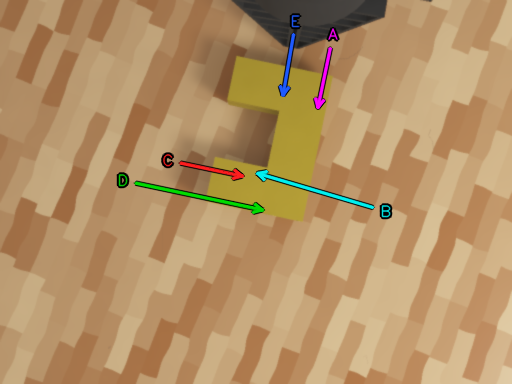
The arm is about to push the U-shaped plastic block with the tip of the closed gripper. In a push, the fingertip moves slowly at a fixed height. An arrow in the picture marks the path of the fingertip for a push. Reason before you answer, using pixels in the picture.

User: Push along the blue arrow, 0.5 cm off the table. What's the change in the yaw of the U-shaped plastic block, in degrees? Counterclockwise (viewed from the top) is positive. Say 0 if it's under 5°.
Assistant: Center of mass: (275, 141)
Path: (293, 34) to (283, 94)
The line of the push goes through the center of mass.
That leaves almost no lever to turn it.
Answer: 0
